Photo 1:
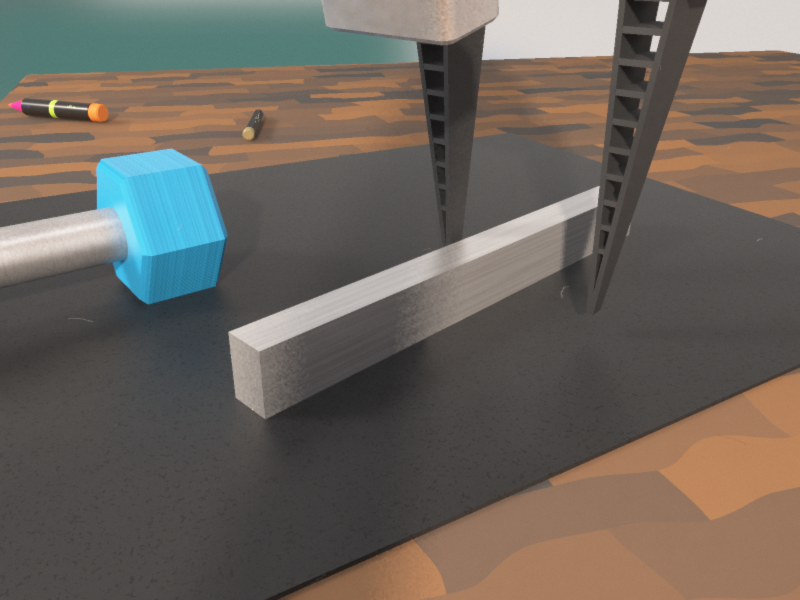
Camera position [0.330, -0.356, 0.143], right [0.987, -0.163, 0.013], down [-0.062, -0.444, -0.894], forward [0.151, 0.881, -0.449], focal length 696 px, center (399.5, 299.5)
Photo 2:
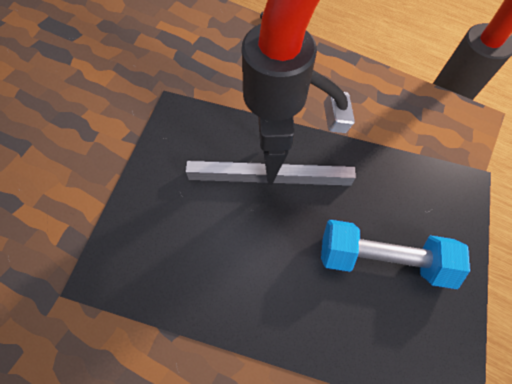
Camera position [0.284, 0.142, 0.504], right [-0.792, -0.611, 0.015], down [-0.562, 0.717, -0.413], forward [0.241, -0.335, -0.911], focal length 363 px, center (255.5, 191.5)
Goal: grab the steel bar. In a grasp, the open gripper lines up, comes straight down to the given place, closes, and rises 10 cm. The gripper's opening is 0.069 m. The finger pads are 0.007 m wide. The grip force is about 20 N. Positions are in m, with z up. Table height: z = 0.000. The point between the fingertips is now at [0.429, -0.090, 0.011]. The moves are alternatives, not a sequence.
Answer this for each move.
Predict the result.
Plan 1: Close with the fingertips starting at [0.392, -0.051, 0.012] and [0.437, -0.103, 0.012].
It's held firmly, and lifts cleanly.
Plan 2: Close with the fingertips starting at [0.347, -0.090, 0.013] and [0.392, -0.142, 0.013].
It swings in the fingers, since they grip too far from its center of mass.
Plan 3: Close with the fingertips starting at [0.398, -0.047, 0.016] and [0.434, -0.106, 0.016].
It's held firmly, and lifts cleanly.
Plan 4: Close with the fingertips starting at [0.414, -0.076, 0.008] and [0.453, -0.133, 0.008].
A finger hits the steel bar on the way in.
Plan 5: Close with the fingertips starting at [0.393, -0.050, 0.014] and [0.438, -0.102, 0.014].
It's held firmly, and lifts cleanly.
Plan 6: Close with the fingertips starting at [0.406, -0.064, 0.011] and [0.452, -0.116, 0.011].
It's held firmly, and lifts cleanly.
